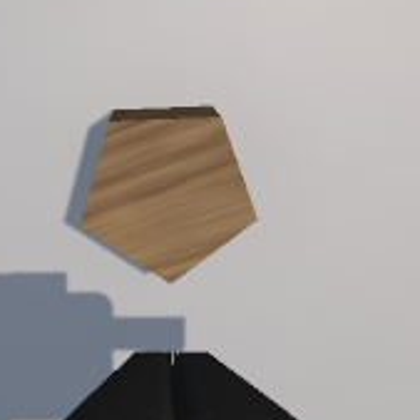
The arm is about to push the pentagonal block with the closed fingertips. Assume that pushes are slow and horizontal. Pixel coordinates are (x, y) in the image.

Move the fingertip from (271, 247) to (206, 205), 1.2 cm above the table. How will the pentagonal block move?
It slides along with almost no turn.
